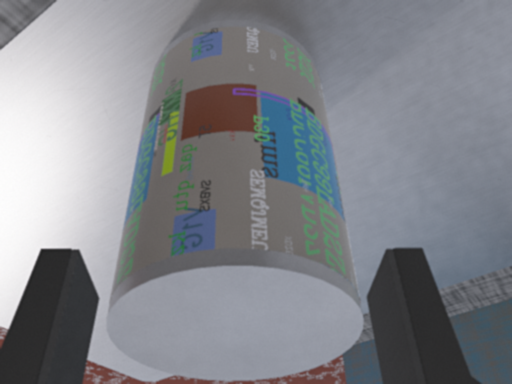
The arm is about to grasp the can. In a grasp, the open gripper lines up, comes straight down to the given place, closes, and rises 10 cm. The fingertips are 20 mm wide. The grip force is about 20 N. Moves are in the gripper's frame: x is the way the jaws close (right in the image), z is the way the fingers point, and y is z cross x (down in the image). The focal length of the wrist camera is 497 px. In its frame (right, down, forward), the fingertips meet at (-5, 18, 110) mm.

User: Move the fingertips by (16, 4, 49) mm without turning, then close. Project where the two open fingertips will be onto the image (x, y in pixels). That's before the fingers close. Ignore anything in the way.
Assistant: (181, 136) and (394, 138)

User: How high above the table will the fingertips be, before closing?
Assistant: 66 mm

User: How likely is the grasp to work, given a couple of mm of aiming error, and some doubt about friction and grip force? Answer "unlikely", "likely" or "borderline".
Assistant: unlikely
